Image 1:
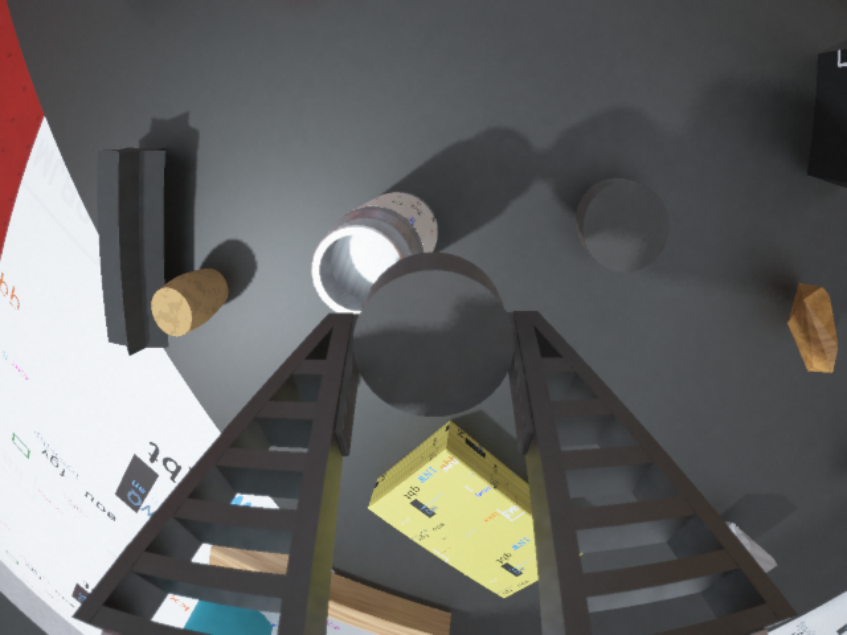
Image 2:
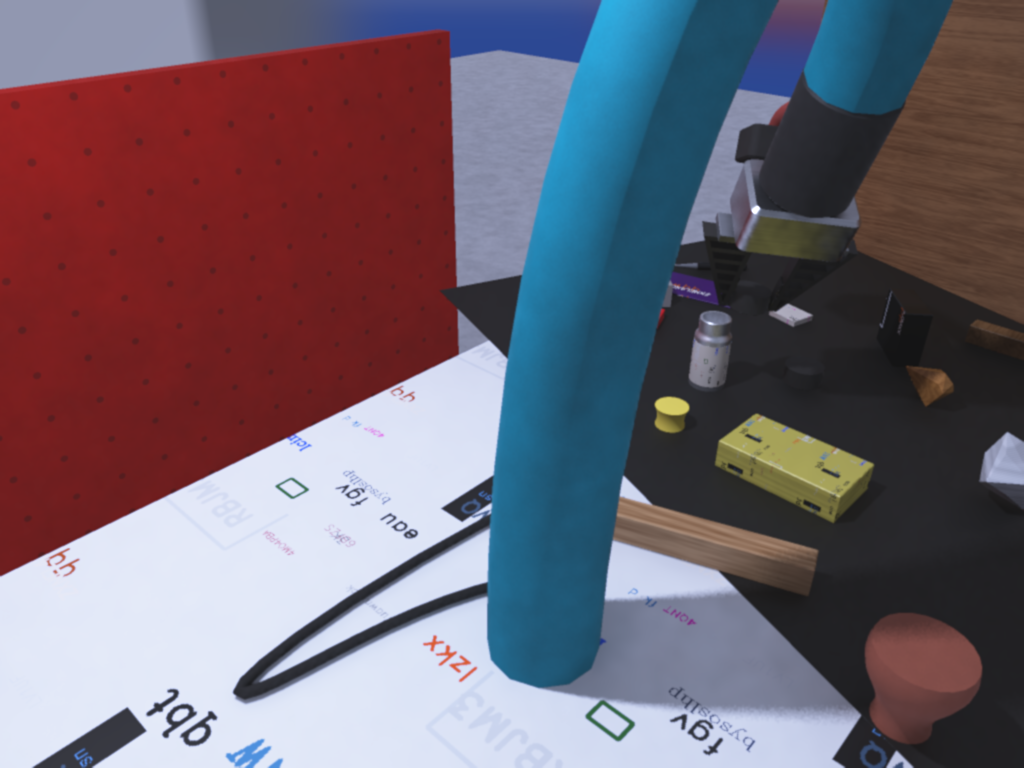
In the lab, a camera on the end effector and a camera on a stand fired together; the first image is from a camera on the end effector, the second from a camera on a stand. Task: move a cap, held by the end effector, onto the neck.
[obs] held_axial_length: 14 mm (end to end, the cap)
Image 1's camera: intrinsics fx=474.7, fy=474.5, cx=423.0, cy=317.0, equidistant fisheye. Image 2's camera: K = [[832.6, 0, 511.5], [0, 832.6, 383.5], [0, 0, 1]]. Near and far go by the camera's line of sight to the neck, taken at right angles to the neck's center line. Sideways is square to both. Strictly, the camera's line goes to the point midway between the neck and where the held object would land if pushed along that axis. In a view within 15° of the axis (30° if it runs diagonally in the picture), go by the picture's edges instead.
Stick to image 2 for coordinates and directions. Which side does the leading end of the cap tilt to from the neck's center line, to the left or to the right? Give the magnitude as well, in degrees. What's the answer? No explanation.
6° left
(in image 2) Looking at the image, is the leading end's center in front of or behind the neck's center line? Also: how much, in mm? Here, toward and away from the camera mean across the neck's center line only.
1.1 mm in front
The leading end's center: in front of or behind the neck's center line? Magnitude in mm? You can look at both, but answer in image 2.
1.1 mm in front
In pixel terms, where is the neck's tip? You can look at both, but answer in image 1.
[356, 273]
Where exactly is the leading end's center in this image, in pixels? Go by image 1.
[433, 320]
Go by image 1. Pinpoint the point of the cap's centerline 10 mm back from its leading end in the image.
[433, 340]
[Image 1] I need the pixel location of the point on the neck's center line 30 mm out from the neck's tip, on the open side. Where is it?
[314, 319]
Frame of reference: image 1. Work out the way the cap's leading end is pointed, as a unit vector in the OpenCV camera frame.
[0.02, -0.36, 0.93]
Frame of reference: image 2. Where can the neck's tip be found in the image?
[715, 317]
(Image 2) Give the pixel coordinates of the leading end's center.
[746, 306]
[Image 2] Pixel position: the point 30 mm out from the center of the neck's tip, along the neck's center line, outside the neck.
[721, 280]
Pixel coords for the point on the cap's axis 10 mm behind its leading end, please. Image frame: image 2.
[750, 293]
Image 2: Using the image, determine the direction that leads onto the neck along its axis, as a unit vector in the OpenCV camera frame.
[-0.01, 0.86, 0.51]
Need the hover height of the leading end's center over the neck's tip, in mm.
12.6
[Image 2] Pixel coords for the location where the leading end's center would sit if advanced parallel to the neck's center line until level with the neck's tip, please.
[743, 321]
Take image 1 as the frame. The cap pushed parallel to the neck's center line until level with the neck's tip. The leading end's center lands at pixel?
[439, 301]
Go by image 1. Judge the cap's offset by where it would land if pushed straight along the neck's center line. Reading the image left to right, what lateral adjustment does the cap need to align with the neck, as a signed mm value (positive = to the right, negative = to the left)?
-19.9 mm
